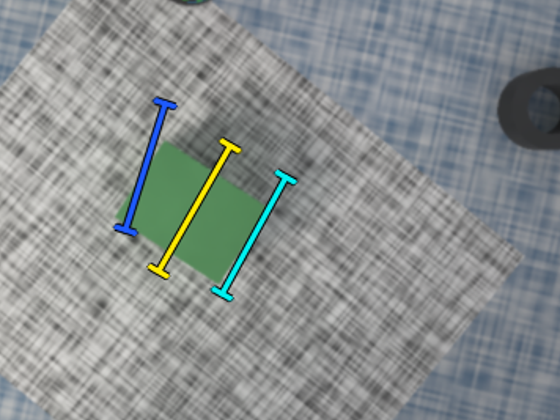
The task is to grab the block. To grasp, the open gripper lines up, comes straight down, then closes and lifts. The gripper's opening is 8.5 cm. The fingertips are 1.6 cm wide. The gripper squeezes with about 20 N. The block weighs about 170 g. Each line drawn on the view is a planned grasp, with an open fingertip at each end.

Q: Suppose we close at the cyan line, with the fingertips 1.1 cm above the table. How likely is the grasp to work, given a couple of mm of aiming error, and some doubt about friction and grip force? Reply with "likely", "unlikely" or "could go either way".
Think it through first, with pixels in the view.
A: Open fingertips: (222, 293) and (285, 177)
Way in: clear.
The fingers overlap it by 3.7 cm from their tips.
They meet a corner or a slope.
That's too steep for friction to hold.
Answer: unlikely
